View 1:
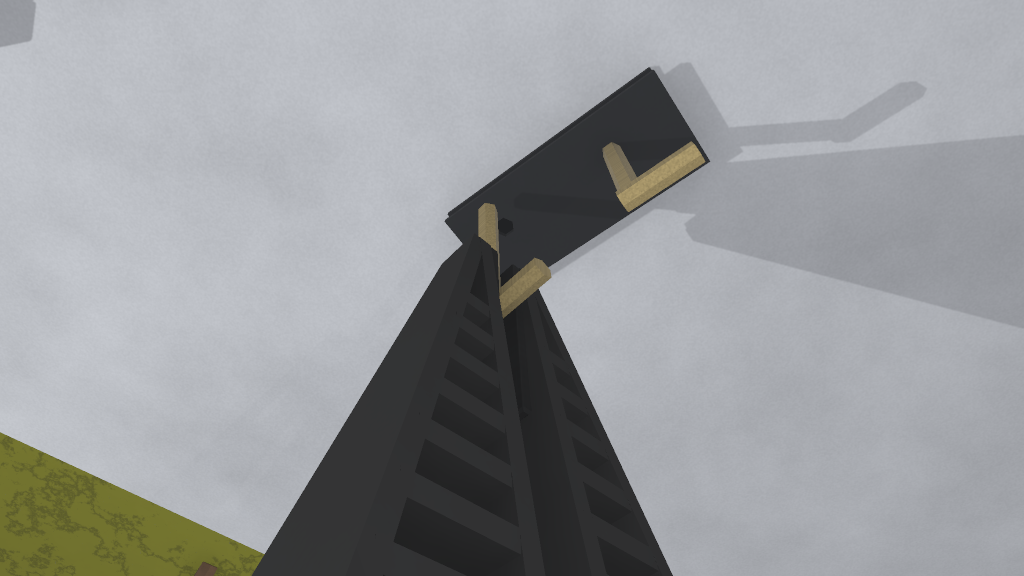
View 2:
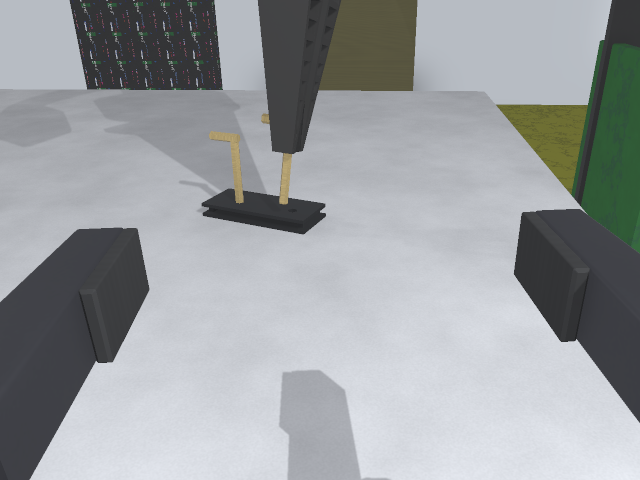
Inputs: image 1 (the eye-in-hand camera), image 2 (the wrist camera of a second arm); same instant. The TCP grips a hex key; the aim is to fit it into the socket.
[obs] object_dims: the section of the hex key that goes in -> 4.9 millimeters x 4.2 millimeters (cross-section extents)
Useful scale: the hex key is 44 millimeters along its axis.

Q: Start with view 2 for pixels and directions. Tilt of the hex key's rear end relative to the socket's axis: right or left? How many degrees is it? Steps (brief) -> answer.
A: Tip at [283, 203]
20 mm back along its center line: [286, 165]
If it were straight, that would be at [281, 166]
The difference has a component of 5.3 px right
At about 1.96 px/mm, that's 5.3 / 1.96 = 2.7 mm
Its rear end leans asin(2.7 / 20) = 8° that way, so its tip points left
=> right, 8°
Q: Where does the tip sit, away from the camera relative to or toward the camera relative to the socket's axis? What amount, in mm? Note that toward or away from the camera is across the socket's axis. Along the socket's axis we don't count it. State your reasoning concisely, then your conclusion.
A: View 2: tip at [283, 203], socket at [292, 210]
View 1: tip at [488, 210], socket at [504, 227]
Let g be the gap along the axis, d the offset away from view 2's camera, and s the offset to the right in view 2
s ≈ -4.7 mm
In view 2 it looks 3.8 mm out along the axis: 0.93 g + 0.37 d = 3.8
In view 1 it looks -4.6 mm across the axis (right is positive): 0.96 d - 0.27 s = -4.6
Solving: g = 6.5 mm, d = -6.1 mm
=> toward, 6.1 mm
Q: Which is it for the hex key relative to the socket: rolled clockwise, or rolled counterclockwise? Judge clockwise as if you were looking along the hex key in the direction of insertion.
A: counterclockwise
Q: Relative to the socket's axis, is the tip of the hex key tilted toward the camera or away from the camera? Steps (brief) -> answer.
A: If it were straight, the hex key would be seen about 69° from end-on
It's seen about 77° from end-on
Its rear end leans 77 - 69 = 8° away from the camera, so its tip points toward the camera
=> toward
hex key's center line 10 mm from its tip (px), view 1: [488, 230]
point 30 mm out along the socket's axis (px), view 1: [498, 273]
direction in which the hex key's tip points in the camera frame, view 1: [-0.04, -0.58, 0.81]
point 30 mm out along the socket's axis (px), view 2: [290, 156]
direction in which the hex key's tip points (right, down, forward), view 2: [-0.11, 0.95, 0.29]
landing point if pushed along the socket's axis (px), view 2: [283, 215]
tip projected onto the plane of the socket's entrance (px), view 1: [489, 202]
